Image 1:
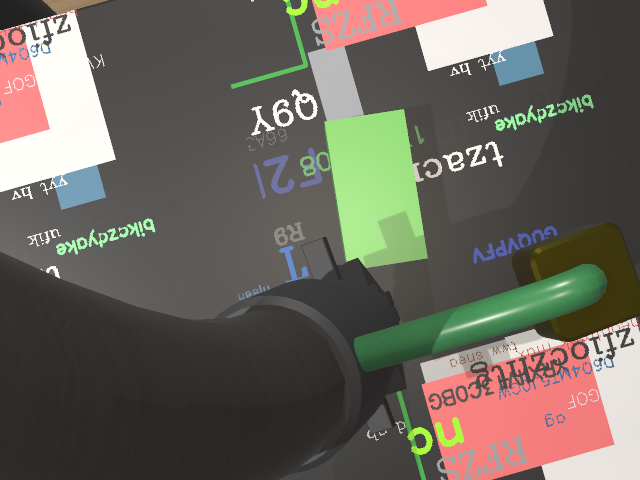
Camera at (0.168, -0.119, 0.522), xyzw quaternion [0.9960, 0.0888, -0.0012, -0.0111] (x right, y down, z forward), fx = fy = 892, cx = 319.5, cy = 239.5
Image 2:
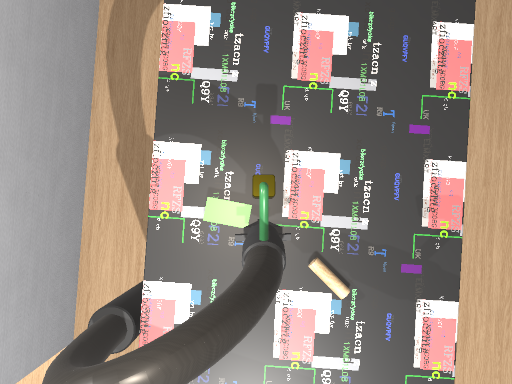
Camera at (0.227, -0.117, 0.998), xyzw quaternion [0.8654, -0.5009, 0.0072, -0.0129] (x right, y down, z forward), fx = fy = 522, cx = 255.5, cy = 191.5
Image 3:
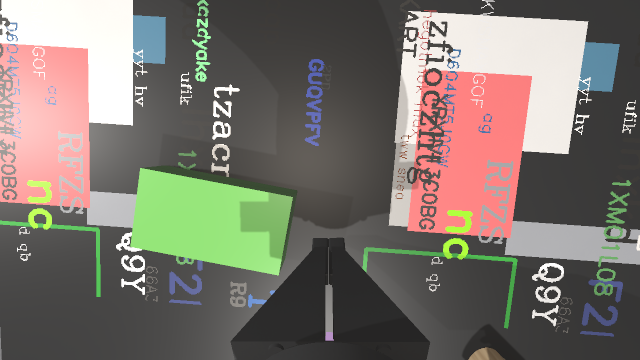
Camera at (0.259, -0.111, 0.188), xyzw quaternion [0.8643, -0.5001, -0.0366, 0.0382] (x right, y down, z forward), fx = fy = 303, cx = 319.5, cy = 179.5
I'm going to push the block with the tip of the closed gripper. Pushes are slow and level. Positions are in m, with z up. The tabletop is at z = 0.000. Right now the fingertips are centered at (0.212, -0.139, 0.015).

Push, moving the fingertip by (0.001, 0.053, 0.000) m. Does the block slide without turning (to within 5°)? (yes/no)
no
